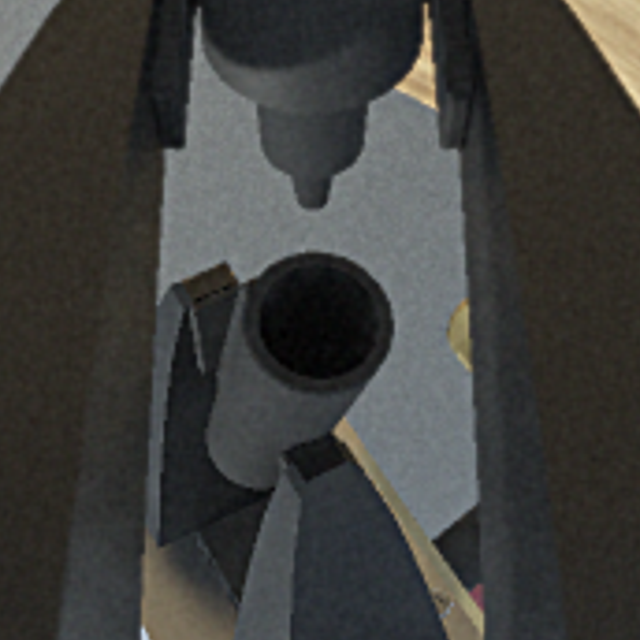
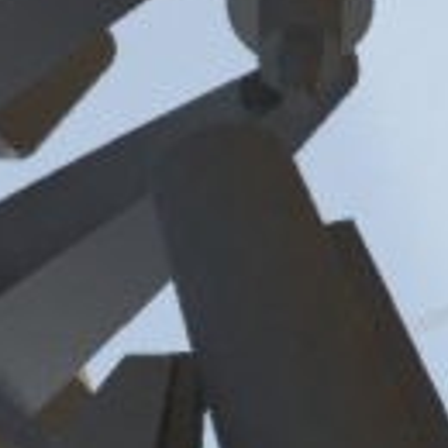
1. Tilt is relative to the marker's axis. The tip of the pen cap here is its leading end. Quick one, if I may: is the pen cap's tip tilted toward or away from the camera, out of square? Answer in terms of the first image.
Toward

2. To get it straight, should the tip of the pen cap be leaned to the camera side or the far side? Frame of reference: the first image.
Lean it 13° to the far side.

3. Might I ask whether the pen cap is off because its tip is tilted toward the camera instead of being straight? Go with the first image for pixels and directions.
Yes

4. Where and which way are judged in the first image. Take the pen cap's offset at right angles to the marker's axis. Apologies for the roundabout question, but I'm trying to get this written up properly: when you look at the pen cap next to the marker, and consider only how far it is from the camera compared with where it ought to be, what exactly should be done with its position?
Move it farther from the camera

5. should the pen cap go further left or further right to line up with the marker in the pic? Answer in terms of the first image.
further left

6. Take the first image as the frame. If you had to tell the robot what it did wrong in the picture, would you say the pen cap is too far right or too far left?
I'd say it's too far right.

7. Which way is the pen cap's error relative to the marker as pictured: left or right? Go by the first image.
Right

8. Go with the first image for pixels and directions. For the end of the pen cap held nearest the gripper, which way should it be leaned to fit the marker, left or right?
right
